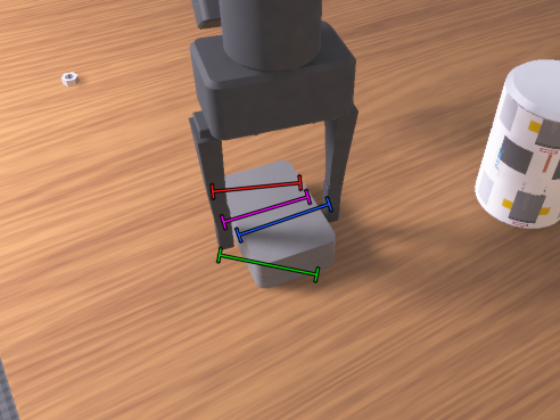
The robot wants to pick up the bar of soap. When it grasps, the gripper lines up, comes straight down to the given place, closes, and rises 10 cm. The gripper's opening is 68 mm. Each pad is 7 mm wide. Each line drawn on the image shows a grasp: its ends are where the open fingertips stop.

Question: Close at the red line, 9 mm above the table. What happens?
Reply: A finger catches its edge, and pushes it aside.
